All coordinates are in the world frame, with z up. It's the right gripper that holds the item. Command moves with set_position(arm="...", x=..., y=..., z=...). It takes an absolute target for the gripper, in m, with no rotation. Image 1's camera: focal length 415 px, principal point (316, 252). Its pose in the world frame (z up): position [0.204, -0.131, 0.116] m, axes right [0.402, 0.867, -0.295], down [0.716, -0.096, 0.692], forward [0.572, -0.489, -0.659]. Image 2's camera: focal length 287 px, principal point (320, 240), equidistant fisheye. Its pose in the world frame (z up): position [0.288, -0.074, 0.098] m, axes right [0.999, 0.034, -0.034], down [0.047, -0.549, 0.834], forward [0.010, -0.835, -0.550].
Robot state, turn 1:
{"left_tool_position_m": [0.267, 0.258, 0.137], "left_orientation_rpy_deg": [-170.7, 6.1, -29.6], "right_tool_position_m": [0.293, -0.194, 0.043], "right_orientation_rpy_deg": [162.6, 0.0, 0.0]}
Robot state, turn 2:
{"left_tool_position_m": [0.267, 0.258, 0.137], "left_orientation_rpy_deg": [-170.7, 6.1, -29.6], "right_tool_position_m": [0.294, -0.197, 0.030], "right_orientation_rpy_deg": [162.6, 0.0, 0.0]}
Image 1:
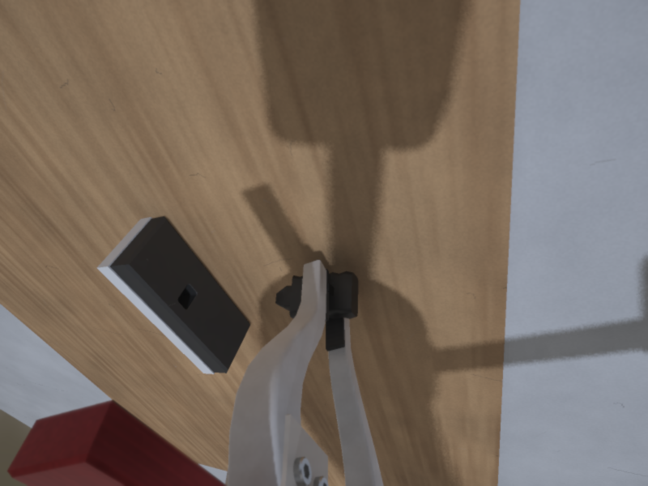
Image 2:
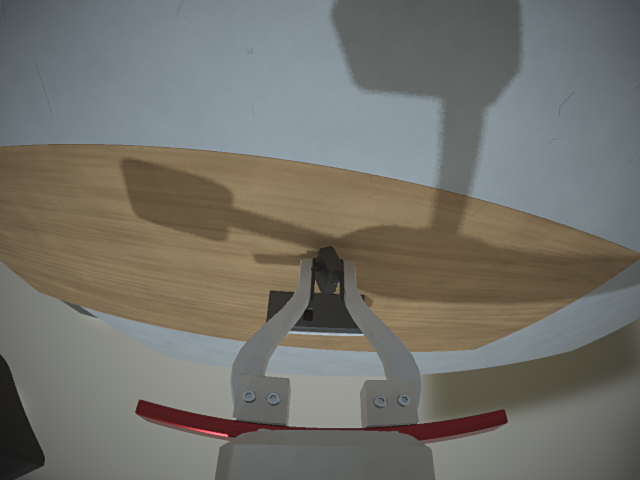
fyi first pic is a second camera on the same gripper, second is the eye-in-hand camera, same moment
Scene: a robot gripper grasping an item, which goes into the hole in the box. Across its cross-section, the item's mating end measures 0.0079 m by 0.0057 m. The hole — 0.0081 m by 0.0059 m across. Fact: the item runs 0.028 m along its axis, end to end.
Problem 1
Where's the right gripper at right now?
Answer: [0.294, -0.197, 0.030]
